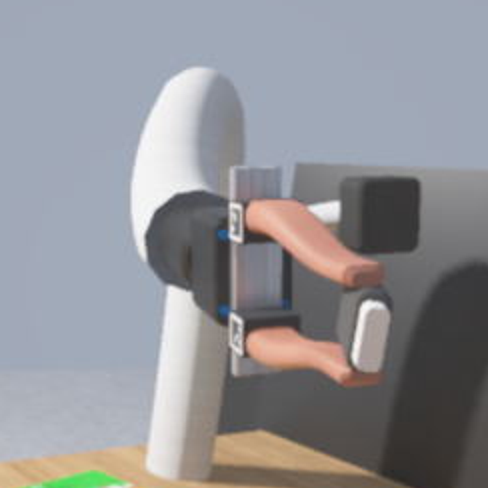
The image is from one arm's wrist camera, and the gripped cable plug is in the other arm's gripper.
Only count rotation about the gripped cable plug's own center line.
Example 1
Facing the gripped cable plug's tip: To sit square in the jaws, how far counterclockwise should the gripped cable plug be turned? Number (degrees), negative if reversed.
+9
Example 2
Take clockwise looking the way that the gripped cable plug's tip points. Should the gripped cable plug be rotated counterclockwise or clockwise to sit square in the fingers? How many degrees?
9 degrees clockwise
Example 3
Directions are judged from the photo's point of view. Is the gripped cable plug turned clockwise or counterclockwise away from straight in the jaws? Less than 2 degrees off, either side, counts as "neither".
Clockwise
